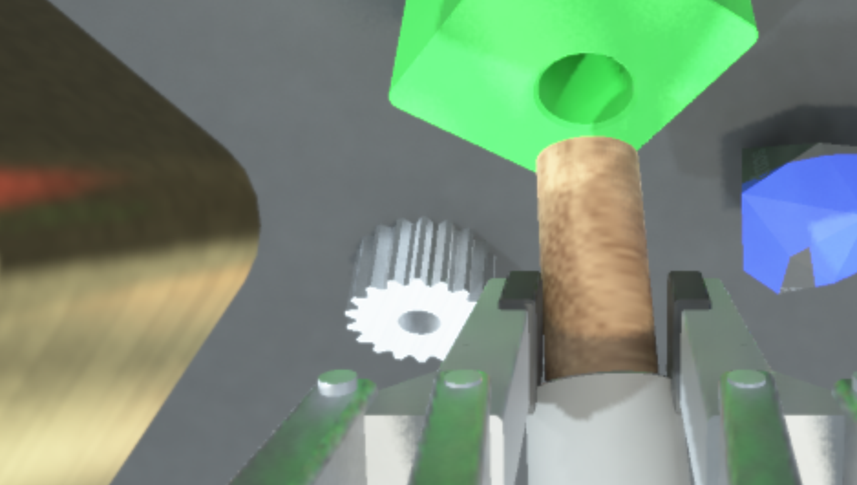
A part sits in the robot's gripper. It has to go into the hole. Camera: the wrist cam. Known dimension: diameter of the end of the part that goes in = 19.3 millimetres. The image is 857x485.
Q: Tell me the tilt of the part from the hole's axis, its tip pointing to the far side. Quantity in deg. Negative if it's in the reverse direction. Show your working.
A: If it were straight, the part would be seen about 47° from end-on
It's seen about 63° from end-on
Its back end leans 63 - 47 = 16° to the far side, so its tip points to the near side
Final answer: -16
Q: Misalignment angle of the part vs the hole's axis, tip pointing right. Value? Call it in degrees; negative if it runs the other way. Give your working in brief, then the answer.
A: Tip at (587, 160)
50 mm back along its center line: (605, 430)
If it were straight, that would be at (593, 399)
The difference has a component of 11.7 px right
At about 6.3 px/mm, that's 11.7 / 6.3 = 1.9 mm
Its back end leans asin(1.9 / 50) = 2° that way, so its tip points left
Final answer: -2
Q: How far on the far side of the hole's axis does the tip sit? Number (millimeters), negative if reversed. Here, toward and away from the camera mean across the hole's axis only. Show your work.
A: Tip at (587, 160), hole at (586, 93)
Gap along the axis ≈ 22.1 mm
Pushed straight in, it lands at (585, 82)
Its miss has a component of 11.0 px to the near side
Scale that way ≈ 3.61 px/mm
Offset = 11.0 / 3.61 = 3.0 mm
Final answer: -3.0
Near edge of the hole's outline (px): (585, 56)
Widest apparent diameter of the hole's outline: 96 px
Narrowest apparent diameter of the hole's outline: 71 px
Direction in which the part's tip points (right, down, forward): [-0.07, -0.88, 0.46]
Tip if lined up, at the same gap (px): (588, 171)
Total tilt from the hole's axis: 16°
